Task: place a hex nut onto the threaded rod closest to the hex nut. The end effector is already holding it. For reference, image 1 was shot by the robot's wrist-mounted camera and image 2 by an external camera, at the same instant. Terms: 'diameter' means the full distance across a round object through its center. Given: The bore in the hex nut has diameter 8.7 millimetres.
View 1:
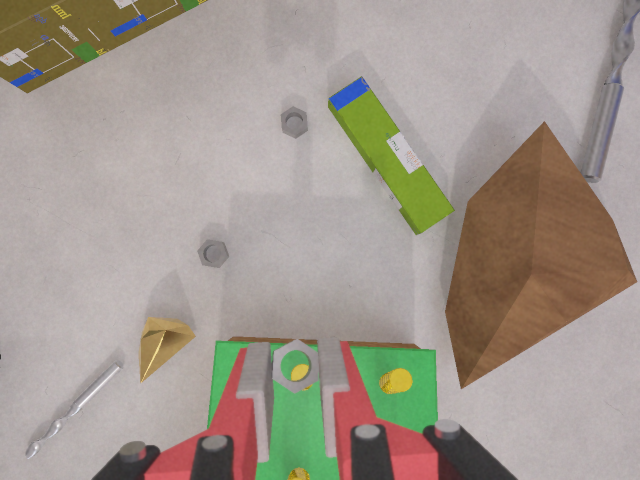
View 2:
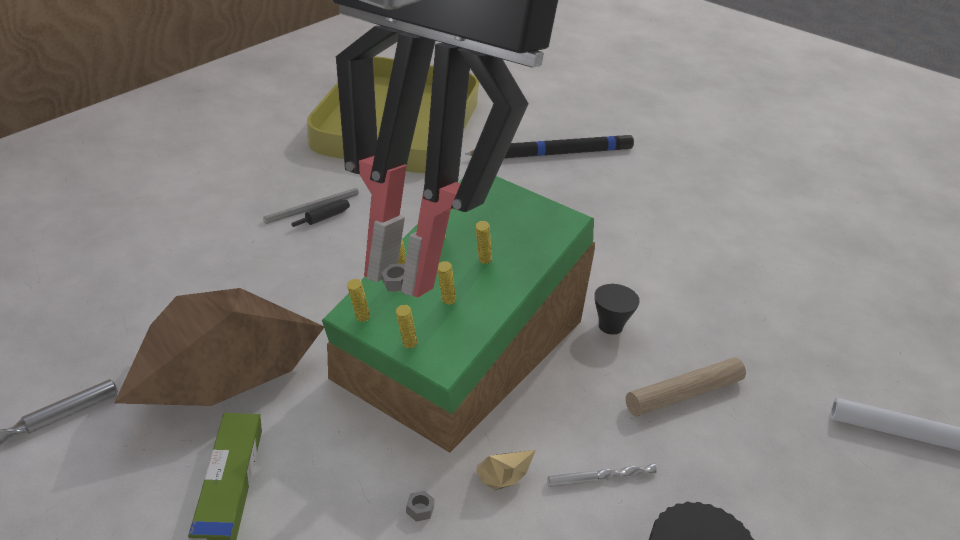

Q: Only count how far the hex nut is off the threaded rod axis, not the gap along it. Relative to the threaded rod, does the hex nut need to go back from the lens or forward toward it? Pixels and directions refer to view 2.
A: Back from the lens, 2.5 mm.

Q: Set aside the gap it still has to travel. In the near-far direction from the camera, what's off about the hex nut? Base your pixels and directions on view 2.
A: It's too near the camera.

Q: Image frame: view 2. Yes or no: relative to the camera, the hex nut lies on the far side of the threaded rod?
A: No

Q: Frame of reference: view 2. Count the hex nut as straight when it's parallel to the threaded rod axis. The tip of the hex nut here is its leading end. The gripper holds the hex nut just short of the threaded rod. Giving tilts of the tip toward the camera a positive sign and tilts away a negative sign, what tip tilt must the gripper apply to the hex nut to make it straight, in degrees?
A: -9.3°
